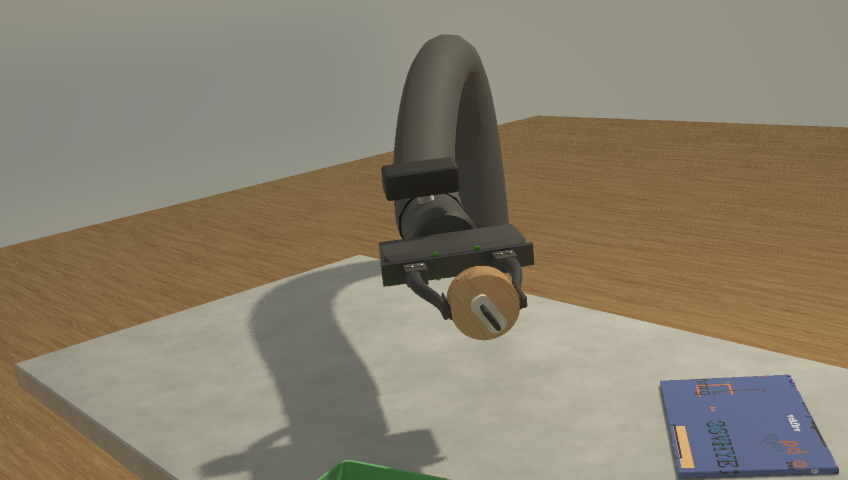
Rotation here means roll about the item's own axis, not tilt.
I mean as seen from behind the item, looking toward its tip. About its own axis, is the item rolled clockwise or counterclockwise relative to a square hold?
clockwise
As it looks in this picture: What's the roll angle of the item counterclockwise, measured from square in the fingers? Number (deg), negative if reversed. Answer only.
31.8
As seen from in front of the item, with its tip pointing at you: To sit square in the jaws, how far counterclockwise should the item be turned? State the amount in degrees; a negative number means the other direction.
-31.8
